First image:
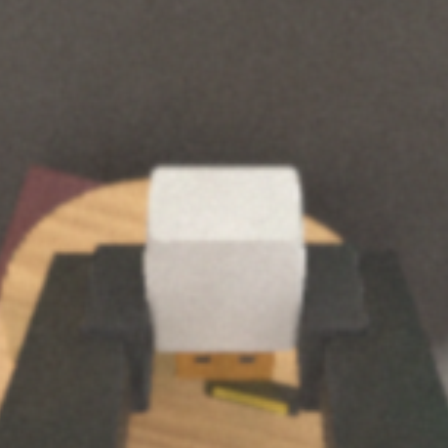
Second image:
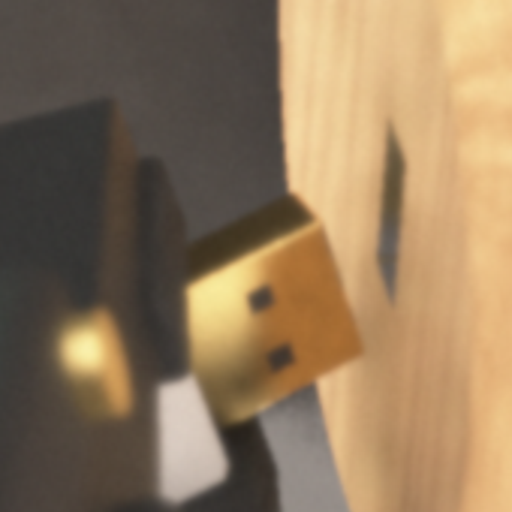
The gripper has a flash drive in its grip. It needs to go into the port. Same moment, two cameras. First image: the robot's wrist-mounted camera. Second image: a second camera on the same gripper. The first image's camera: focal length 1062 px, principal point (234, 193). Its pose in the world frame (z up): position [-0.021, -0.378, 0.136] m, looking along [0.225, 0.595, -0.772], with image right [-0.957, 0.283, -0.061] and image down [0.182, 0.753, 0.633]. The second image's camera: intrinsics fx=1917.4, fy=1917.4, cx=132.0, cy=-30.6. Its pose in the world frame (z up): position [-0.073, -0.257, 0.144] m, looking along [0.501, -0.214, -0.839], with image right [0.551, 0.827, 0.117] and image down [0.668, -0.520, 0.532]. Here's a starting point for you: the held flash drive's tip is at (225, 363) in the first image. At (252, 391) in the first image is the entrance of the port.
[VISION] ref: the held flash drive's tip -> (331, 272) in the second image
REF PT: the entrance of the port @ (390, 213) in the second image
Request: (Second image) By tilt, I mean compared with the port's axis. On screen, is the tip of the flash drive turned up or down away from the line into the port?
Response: up
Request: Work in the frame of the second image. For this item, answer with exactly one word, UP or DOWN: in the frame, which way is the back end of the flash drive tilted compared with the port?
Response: DOWN
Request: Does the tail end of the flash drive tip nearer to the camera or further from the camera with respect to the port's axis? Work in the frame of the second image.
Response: nearer
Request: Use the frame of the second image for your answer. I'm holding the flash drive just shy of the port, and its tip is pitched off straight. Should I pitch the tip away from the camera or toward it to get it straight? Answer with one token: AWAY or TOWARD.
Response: TOWARD
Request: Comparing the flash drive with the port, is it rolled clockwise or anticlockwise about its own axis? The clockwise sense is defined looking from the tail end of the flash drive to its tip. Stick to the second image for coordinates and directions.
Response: anticlockwise
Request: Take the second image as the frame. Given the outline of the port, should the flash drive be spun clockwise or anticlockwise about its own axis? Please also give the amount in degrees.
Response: clockwise, 6°
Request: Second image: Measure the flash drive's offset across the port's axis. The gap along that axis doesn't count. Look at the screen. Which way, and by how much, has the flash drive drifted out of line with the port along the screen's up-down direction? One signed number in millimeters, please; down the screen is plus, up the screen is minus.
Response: +3.6 mm
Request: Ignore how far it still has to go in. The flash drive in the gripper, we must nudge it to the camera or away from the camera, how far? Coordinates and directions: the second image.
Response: To the camera, 3.2 mm.
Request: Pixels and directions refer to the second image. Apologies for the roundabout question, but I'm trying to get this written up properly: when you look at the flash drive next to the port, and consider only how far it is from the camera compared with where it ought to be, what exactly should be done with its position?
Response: Move it closer to the camera
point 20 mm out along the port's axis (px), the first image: (304, 284)
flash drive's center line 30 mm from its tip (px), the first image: (224, 230)
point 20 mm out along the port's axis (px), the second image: (91, 238)
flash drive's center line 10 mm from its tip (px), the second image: (200, 339)
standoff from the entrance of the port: 3.8 mm
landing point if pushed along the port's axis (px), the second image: (386, 267)
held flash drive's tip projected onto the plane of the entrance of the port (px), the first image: (216, 381)
